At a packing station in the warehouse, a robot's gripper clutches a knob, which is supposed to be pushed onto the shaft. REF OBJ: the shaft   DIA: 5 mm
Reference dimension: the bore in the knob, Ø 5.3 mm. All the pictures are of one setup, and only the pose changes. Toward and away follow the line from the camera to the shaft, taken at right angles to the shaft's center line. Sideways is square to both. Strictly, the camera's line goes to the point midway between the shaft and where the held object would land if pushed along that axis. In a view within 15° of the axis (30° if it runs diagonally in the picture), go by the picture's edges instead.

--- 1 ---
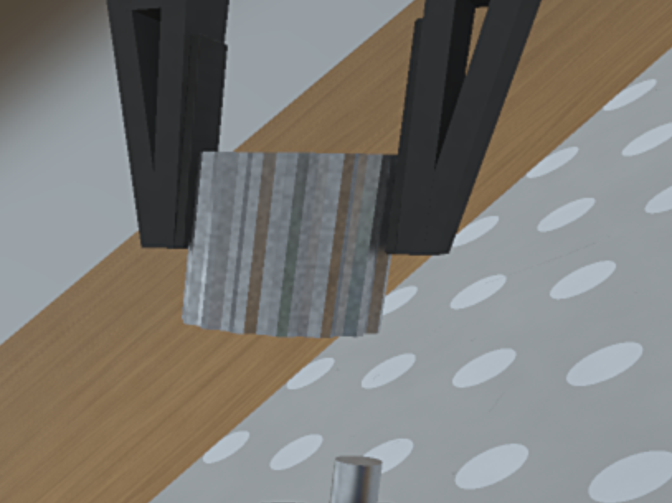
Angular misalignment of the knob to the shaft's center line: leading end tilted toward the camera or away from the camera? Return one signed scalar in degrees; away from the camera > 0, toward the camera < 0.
1
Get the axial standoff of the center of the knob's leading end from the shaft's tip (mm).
13 mm

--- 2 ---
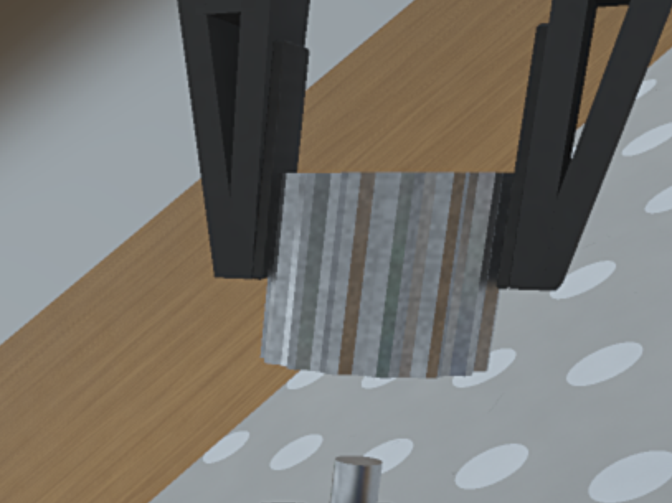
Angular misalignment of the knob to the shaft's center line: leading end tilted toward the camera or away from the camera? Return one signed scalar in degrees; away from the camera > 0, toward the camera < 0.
0
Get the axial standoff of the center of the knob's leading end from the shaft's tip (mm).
11 mm

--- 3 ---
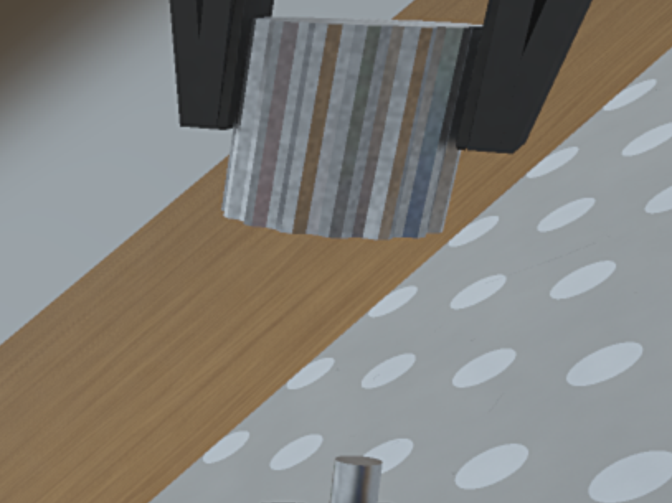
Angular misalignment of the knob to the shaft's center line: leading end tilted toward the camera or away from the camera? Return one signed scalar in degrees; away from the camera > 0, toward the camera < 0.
8
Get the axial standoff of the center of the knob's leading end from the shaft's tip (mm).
26 mm

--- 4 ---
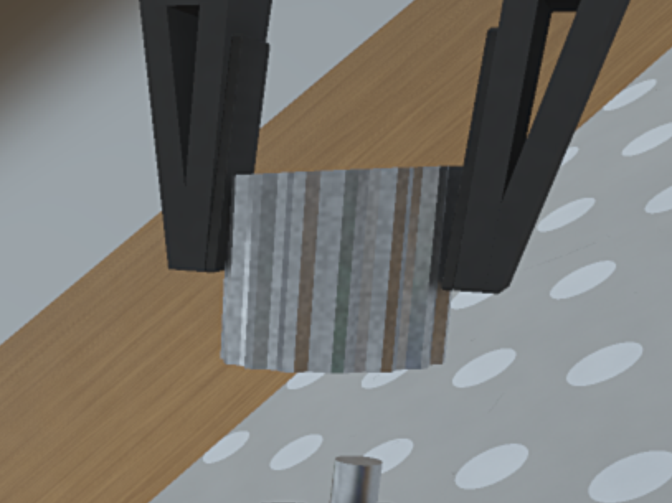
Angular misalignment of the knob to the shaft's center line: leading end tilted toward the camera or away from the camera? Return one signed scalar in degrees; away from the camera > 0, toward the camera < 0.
0
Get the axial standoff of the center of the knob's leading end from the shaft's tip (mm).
11 mm

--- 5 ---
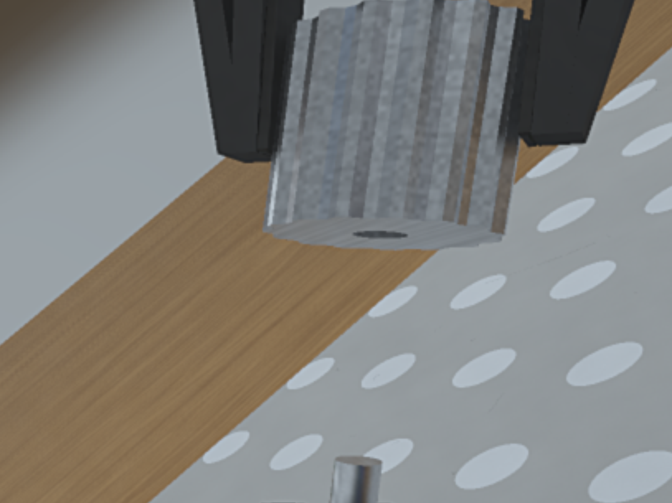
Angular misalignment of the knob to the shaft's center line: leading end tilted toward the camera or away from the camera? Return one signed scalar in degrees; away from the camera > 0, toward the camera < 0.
-10
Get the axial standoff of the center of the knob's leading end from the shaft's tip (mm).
25 mm

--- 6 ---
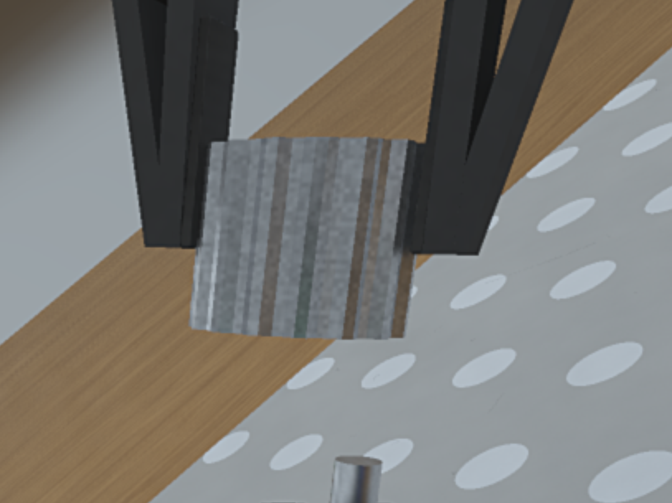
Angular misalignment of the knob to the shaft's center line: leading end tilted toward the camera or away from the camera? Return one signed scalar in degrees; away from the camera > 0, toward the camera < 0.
-3
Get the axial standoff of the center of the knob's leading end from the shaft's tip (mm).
14 mm

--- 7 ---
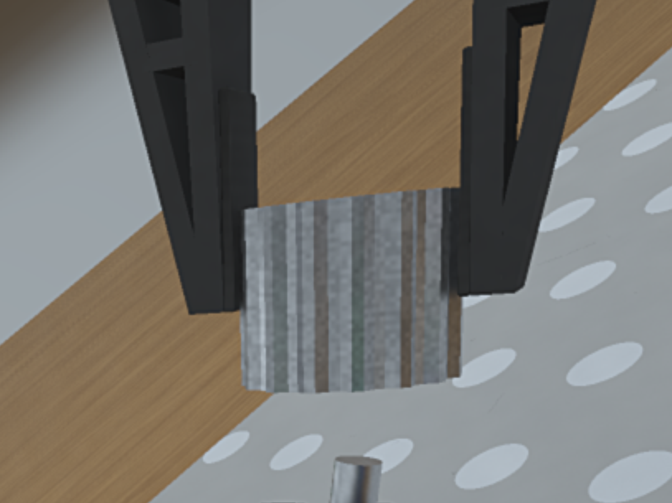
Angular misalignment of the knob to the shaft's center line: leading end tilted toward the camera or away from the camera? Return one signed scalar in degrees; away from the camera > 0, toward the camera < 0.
-2
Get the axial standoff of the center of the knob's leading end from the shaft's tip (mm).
8 mm
